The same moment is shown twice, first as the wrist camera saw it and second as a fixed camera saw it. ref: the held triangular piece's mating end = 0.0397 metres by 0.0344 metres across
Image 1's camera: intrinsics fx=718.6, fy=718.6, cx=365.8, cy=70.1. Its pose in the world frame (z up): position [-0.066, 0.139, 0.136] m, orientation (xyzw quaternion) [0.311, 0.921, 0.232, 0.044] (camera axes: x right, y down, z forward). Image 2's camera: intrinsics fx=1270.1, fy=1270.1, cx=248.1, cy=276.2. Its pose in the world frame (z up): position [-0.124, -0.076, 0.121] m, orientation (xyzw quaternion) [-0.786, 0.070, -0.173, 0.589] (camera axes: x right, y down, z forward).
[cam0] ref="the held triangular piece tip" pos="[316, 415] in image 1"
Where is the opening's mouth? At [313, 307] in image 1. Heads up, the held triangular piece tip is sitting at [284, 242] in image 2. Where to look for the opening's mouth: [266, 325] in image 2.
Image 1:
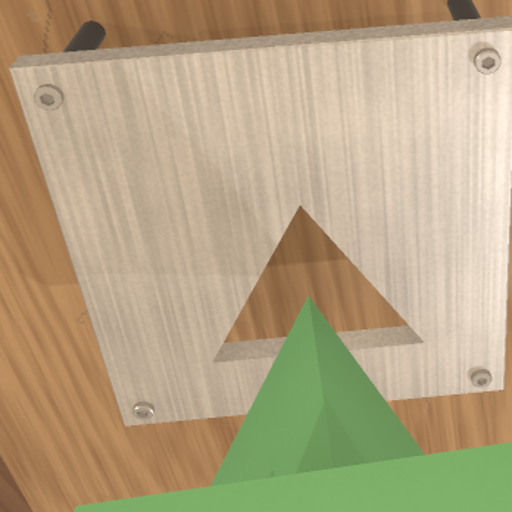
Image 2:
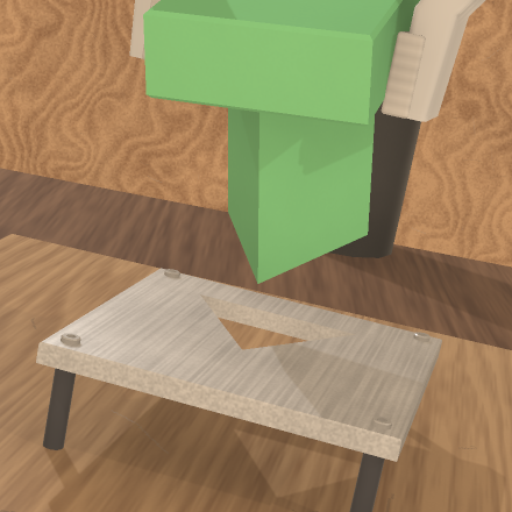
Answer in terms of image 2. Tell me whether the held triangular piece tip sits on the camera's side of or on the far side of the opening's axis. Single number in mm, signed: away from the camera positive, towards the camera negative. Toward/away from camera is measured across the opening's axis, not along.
+3.5
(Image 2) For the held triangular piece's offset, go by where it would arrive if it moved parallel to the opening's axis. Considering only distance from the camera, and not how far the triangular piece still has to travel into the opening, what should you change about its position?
Move it closer to the camera
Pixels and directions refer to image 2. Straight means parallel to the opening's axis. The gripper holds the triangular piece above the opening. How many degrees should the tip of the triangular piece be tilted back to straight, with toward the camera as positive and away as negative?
+17°
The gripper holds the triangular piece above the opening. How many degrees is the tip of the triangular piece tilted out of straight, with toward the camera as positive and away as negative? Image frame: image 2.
-17°
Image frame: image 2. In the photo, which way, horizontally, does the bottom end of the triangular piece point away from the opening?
Right
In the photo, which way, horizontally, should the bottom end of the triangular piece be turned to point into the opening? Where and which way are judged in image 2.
Left
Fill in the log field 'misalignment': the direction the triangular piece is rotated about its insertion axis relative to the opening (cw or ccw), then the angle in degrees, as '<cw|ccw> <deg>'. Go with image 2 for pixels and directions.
cw 3
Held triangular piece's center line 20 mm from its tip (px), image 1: [326, 496]
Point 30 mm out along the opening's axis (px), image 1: [312, 441]
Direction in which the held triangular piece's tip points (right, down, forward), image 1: [-0.15, -0.15, 0.98]
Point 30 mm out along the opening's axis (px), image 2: [288, 217]
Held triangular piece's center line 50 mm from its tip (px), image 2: [288, 64]
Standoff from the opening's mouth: 22.4 mm
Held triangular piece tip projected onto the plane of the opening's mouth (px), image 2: [268, 321]
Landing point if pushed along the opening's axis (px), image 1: [316, 319]
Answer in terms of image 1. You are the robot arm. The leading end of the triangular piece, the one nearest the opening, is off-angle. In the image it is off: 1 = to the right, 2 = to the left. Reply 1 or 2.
2
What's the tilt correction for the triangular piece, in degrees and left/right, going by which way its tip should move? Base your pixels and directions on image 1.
4° right
